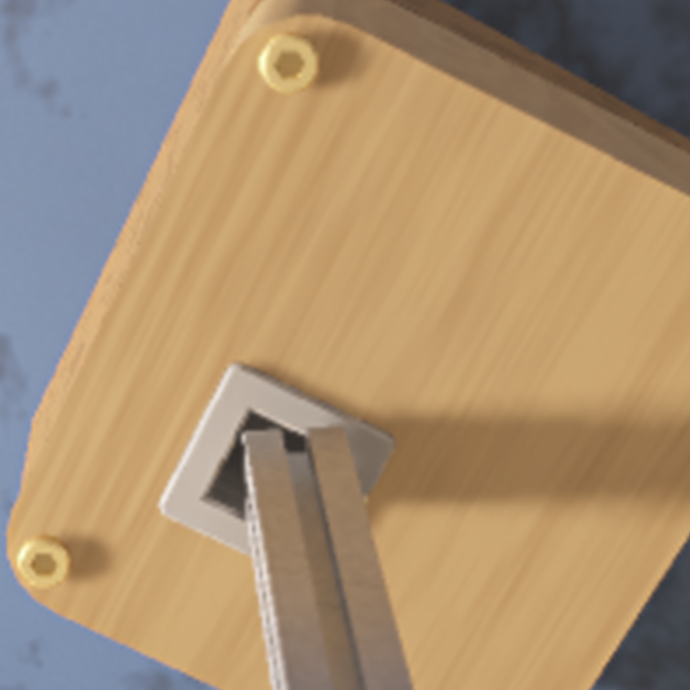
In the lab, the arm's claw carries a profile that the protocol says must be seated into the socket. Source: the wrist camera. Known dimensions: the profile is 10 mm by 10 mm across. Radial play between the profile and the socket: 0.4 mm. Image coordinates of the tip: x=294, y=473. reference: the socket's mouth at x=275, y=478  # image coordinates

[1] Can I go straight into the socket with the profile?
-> Not yet. Tilt the profile's rear end 10° left, pivoting on its tip. Turn it 27° clockwise, as seen from its rear end. Move the profile 0.2 cm left and 0.2 cm to the far side. Then guide it straight in.
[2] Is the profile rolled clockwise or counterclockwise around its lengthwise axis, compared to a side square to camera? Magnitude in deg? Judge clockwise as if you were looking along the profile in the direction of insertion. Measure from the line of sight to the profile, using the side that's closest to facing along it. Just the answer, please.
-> Clockwise, 9°
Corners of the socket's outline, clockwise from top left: x=251, y=411, x=346, y=457, x=299, y=543, x=205, y=498
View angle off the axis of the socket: 24°
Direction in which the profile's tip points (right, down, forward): [-0.07, -0.45, 0.89]
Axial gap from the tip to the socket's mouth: 0.2 cm
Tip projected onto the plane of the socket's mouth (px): x=296, y=465
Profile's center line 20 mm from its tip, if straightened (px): x=280, y=558
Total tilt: 10°
